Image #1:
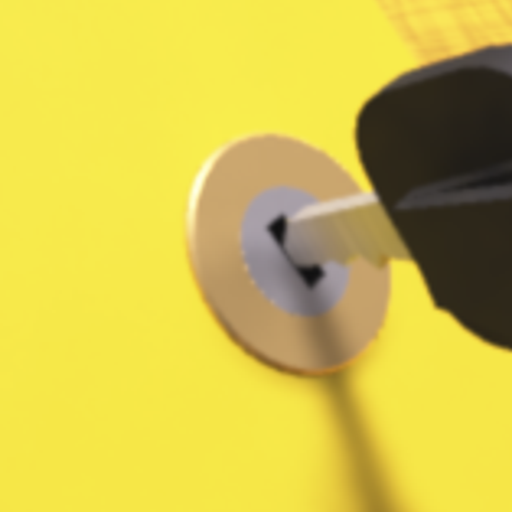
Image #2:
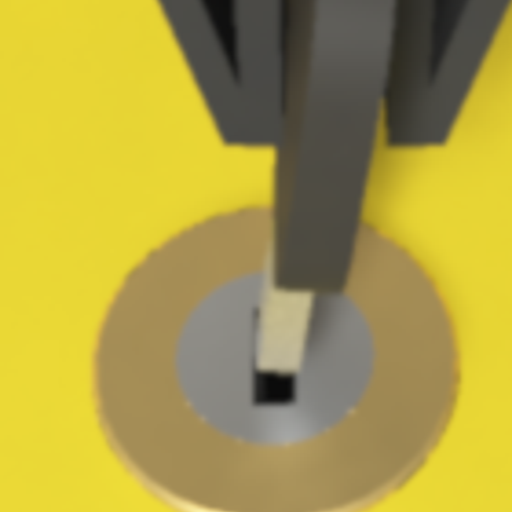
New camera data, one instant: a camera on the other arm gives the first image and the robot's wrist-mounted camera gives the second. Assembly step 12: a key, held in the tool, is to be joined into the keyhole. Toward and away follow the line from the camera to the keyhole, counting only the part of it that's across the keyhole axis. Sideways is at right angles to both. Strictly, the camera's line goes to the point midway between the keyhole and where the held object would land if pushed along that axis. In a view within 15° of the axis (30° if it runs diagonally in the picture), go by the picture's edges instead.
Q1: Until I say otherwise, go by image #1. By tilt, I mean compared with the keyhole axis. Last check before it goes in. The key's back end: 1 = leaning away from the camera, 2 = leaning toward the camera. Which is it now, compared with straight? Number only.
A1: 2
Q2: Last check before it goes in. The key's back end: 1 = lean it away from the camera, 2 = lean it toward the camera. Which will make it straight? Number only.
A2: 1
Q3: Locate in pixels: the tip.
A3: (298, 249)
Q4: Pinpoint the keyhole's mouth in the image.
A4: (296, 251)
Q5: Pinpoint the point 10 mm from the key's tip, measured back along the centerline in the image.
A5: (358, 237)
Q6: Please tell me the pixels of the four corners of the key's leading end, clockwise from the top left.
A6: (283, 247), (301, 232), (312, 251), (295, 266)
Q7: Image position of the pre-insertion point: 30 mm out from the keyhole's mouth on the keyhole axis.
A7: (499, 148)
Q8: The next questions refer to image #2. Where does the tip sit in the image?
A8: (275, 352)
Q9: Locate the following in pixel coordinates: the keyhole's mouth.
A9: (275, 355)
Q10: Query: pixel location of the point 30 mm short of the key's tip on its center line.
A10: (325, 26)
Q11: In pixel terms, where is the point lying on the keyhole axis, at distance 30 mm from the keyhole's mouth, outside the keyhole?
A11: (247, 80)
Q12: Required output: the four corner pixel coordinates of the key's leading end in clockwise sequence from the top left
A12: (256, 338), (294, 341), (294, 367), (255, 364)
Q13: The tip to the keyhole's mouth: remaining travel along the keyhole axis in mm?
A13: 0.5 mm
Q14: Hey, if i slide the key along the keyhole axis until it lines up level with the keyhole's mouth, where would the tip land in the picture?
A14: (275, 356)
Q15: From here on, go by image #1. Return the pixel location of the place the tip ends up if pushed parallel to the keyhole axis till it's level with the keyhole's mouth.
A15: (295, 250)
